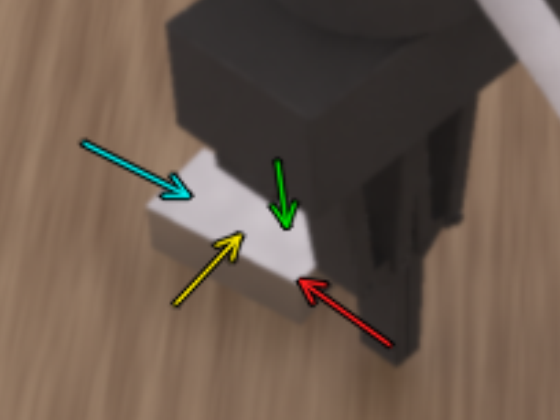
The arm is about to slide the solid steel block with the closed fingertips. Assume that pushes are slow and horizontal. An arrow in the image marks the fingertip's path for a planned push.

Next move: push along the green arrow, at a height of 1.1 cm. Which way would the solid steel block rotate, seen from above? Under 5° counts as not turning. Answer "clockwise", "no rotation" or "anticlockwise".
clockwise
